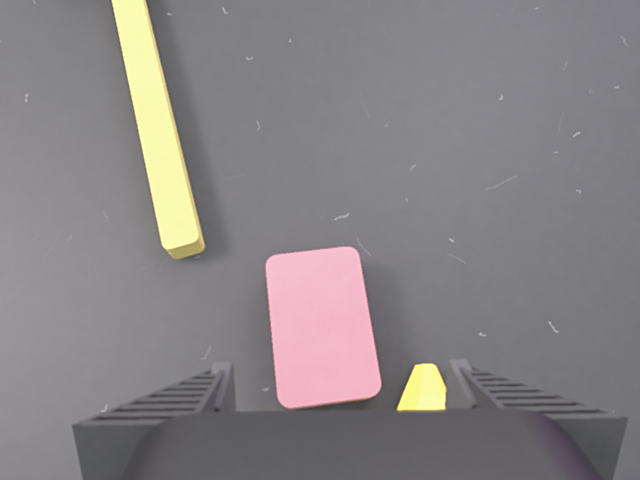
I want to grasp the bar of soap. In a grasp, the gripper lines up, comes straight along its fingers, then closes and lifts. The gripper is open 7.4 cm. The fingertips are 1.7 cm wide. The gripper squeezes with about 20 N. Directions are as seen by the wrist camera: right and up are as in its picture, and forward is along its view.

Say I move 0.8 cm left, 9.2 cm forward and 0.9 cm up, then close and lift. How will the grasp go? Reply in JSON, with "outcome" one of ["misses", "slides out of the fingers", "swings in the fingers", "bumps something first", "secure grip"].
{"outcome": "secure grip"}

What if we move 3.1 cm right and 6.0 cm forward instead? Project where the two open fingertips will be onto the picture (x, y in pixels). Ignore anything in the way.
(322, 346) and (474, 344)
